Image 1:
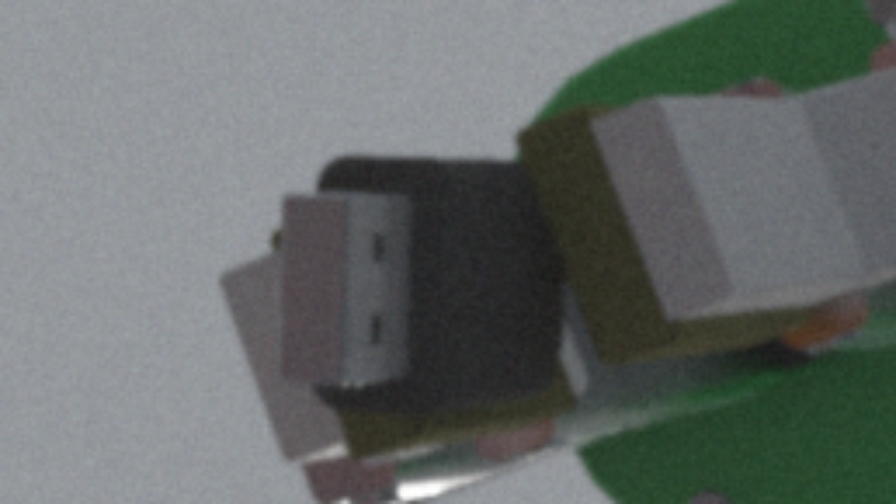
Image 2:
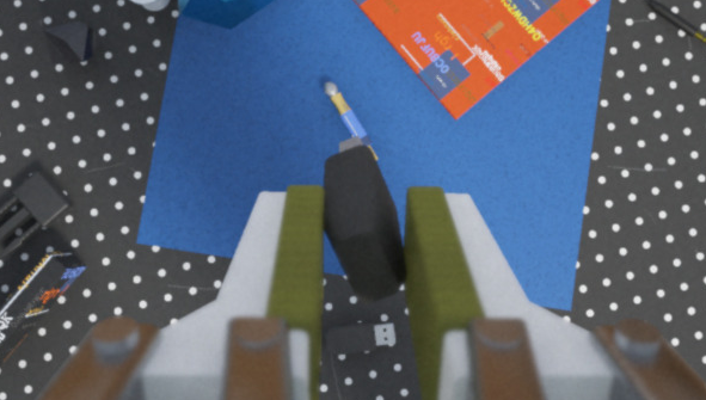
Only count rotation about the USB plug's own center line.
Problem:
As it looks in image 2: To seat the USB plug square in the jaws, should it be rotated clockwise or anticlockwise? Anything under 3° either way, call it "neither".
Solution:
Clockwise
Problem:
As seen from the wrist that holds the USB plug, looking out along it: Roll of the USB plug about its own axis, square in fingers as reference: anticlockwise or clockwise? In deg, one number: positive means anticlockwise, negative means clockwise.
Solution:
+23
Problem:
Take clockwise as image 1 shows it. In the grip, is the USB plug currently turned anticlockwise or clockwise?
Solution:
Clockwise
